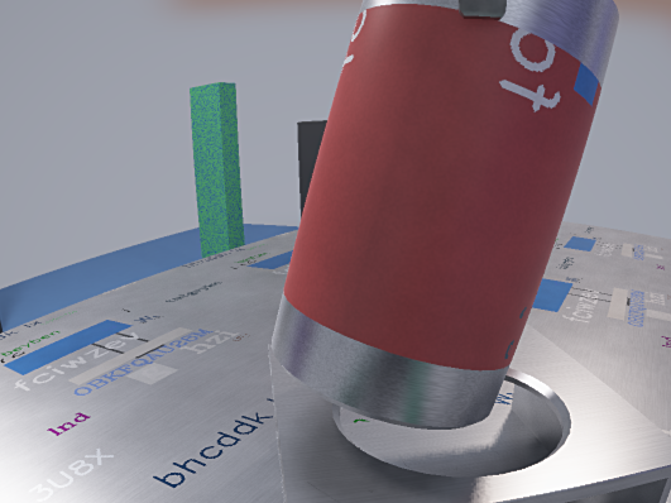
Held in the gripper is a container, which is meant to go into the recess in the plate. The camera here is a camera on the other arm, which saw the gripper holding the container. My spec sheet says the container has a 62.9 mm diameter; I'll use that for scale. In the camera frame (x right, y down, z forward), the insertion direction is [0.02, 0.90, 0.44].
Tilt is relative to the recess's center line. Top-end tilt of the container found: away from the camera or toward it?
The top end is tilted 6° away from the camera.
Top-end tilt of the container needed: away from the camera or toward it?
The top end needs tilting 6° toward the camera.
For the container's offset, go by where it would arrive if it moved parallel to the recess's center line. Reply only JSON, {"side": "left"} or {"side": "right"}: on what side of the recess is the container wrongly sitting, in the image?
{"side": "left"}
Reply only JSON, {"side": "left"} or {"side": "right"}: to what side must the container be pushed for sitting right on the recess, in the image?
{"side": "right"}
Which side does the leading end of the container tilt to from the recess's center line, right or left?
Left
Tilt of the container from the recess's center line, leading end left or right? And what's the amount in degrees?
16° left
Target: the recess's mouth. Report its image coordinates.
x=452, y=405
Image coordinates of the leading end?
x=382, y=374
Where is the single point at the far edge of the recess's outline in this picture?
x=449, y=359
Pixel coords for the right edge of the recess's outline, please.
x=561, y=409
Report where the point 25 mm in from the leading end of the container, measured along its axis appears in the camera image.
x=409, y=288
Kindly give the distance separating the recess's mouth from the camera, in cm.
15.1 cm
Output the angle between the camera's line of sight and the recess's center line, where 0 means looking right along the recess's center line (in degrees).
61
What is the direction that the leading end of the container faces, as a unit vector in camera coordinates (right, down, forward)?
[-0.26, 0.89, 0.37]
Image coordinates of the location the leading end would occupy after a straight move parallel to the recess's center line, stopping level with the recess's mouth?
x=381, y=404
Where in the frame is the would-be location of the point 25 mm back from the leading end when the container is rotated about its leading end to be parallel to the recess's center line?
x=382, y=286
